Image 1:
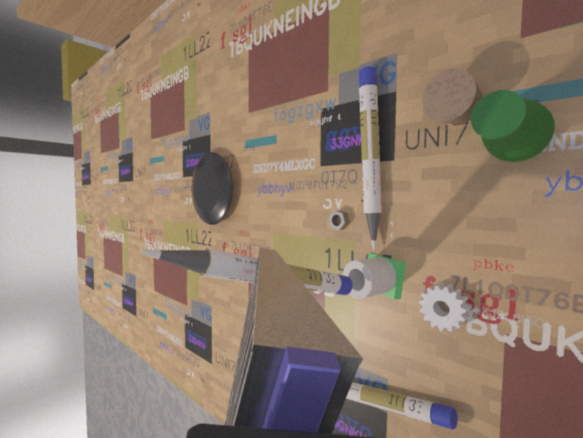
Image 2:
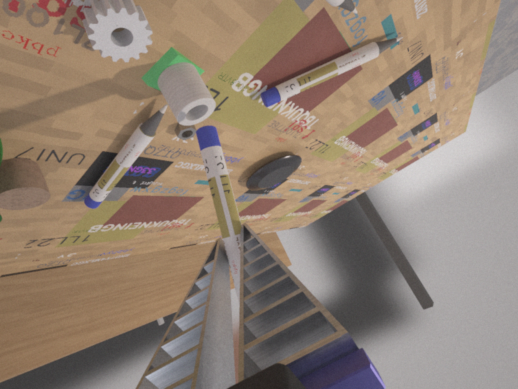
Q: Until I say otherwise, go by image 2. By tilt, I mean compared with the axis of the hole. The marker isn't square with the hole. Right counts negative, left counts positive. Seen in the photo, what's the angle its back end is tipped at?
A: 15°
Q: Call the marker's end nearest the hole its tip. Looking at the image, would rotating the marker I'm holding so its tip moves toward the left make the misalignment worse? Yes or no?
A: No
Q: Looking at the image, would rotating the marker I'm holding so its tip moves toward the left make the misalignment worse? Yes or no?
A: No
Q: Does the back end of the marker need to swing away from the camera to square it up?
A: No
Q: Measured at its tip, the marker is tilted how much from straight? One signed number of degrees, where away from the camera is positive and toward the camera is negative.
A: -4°
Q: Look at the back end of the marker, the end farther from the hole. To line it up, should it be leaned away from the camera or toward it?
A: Toward it
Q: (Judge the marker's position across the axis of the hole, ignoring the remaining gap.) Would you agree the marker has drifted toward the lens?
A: Yes
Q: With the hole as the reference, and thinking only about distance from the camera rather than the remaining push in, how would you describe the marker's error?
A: Closer to the camera than the target
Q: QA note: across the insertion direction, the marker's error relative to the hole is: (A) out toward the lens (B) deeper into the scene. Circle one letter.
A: A
